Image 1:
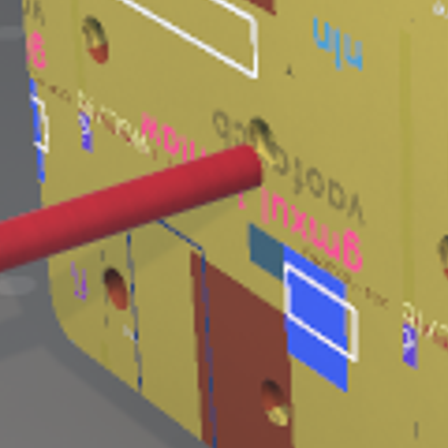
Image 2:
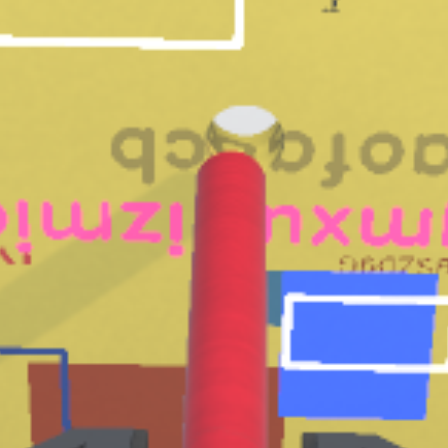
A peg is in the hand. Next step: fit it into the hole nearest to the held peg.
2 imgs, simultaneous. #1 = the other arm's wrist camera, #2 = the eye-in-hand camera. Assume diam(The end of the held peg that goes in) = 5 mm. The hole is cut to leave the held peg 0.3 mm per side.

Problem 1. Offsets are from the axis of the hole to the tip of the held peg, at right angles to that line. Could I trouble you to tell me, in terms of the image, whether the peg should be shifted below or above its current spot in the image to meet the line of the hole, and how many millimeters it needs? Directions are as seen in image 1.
Above, 2 mm
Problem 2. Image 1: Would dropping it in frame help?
No
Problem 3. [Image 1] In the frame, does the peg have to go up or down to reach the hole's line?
It has to go up in the frame.
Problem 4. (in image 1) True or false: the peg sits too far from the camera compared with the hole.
True
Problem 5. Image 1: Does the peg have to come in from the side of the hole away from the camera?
Yes
